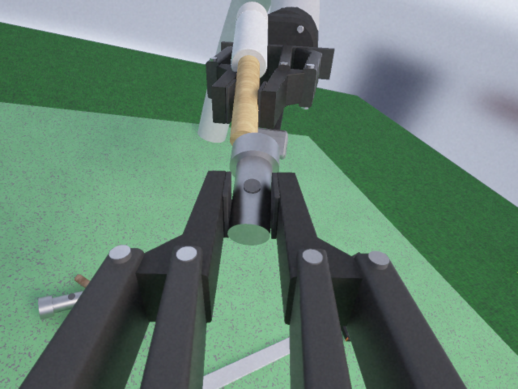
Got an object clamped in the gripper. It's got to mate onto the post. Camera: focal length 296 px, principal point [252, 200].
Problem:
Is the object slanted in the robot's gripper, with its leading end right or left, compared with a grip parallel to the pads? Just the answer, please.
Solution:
right
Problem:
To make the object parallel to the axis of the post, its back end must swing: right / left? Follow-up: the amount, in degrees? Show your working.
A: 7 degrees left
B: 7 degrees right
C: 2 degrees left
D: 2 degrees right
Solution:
Leading end at [255, 150]
30 mm back along its center line: [251, 208]
If it were straight, that would be at [253, 210]
The difference has a component of 2.7 px left
At about 2.72 px/mm, that's 2.7 / 2.72 = 1.0 mm
Its back end leans asin(1.0 / 30) = 2° that way, so its leading end points right
=> D
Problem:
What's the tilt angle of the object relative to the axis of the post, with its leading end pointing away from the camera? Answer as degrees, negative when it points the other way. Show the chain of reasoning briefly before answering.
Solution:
Leading end at [255, 150]
30 mm back along its center line: [251, 208]
If it were straight, that would be at [253, 210]
The difference has a component of 2.3 px towards the camera
At about 1.44 px/mm, that's 2.3 / 1.44 = 1.6 mm
Its back end leans asin(1.6 / 30) = 3° that way, so its leading end points away from the camera
=> 3
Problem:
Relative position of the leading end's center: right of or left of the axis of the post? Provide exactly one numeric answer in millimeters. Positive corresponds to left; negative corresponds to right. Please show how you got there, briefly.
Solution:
Leading end at [255, 150], post at [243, 141]
Gap along the axis ≈ 5.8 mm
Pushed straight on, it lands at [256, 140]
Its miss has a component of 12.6 px right
Scale that way ≈ 2.29 px/mm
Offset = 12.6 / 2.29 = 5.5 mm
=> -5.5
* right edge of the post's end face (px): [257, 142]
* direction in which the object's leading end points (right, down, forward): [0.06, -0.80, 0.60]
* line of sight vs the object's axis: 44 degrees
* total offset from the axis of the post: 5.6 mm
